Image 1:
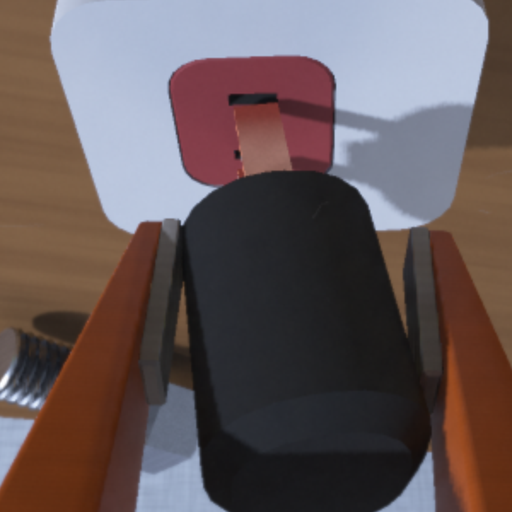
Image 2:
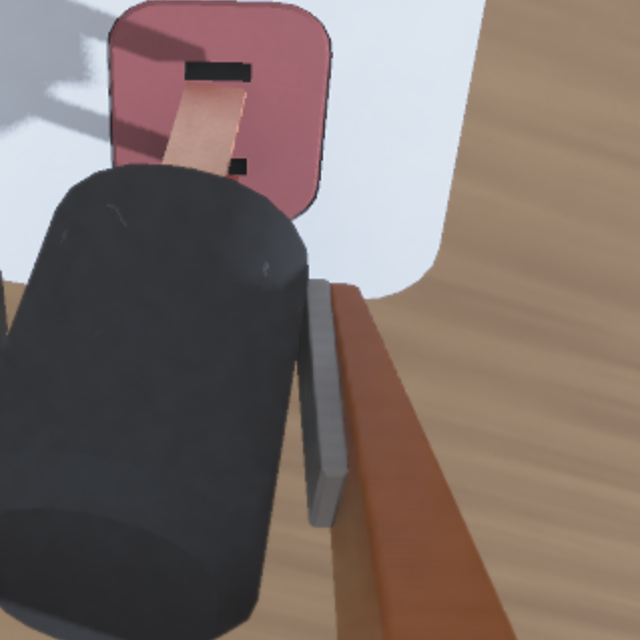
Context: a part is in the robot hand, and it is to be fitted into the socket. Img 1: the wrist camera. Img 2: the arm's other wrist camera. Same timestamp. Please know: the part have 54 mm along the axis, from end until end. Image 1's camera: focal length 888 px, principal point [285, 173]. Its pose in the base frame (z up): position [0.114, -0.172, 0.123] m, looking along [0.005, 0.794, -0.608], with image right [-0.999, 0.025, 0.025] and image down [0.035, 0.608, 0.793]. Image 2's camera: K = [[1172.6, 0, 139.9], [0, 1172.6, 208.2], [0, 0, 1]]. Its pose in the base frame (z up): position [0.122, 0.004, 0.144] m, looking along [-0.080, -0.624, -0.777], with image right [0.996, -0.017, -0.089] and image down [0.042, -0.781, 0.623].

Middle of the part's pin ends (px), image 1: [256, 139]
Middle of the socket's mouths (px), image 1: [255, 127]
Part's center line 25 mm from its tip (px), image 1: [281, 270]
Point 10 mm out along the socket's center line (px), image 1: [255, 180]
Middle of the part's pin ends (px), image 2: [214, 133]
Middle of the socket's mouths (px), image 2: [216, 120]
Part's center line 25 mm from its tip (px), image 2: [168, 304]
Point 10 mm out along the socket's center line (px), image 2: [213, 174]
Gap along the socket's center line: 2.4 mm
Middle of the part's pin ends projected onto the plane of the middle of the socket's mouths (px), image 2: [214, 121]
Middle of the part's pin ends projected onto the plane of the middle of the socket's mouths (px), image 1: [256, 126]
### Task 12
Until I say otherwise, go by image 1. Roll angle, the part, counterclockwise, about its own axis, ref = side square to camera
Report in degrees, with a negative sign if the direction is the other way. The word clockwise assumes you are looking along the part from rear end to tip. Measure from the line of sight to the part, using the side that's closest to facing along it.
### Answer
-6
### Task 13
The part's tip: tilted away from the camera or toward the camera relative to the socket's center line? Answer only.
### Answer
Away
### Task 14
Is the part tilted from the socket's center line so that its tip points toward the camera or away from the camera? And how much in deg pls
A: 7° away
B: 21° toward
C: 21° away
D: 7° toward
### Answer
A
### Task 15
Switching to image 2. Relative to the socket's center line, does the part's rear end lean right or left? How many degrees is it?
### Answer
7° left
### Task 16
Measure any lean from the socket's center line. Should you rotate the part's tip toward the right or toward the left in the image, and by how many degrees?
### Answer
Toward the left, 7°
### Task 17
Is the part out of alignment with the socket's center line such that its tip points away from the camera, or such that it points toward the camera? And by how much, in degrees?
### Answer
7° toward
